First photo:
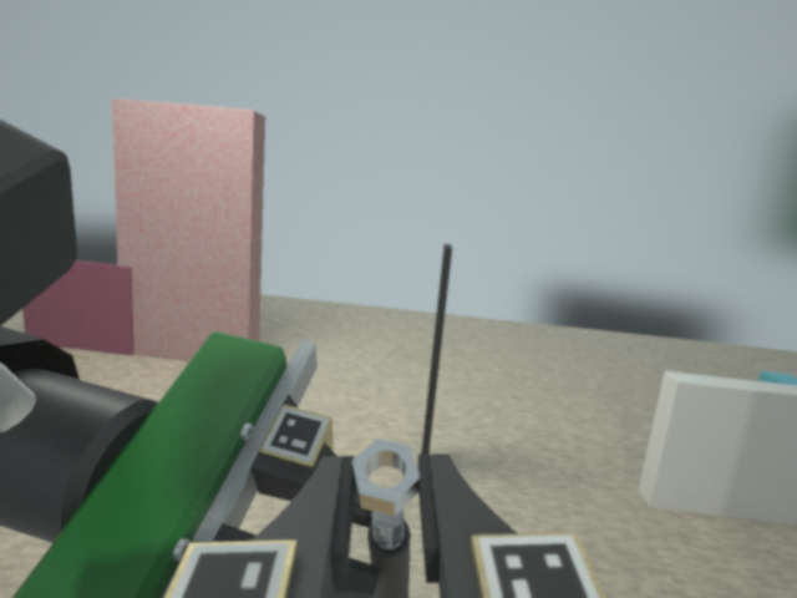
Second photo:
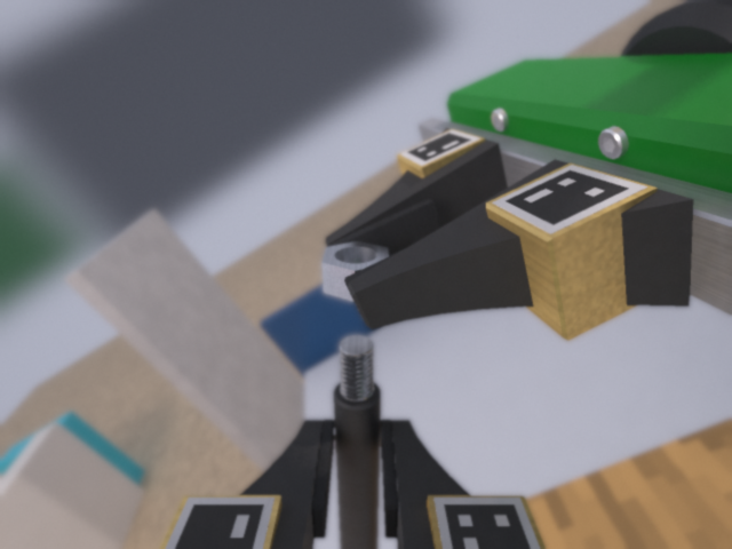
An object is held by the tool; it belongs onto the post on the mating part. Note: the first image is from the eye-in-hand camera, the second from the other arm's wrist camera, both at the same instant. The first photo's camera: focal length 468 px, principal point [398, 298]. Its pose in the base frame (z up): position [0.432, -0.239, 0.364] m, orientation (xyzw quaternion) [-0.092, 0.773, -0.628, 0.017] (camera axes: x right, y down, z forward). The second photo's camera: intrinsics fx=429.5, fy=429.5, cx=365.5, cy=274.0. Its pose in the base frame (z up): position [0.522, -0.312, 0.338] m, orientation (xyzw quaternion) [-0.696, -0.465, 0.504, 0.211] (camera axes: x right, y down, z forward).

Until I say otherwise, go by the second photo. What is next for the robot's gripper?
It's lined up and straight, so push it straight on.
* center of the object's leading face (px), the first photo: [386, 484]
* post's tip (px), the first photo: [387, 511]
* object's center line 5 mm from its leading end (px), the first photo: [385, 472]
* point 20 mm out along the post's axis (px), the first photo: [385, 470]
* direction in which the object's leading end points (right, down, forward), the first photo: [0.01, 0.74, 0.67]
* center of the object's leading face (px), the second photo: [356, 285]
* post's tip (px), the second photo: [356, 343]
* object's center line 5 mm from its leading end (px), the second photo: [356, 263]
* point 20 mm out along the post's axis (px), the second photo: [355, 259]
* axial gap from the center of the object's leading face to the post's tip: 14.3 mm
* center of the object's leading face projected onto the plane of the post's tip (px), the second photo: [357, 343]
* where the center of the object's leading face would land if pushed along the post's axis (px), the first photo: [387, 512]
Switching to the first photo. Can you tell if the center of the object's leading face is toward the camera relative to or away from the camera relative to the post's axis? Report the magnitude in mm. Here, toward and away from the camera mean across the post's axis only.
0.1 mm toward
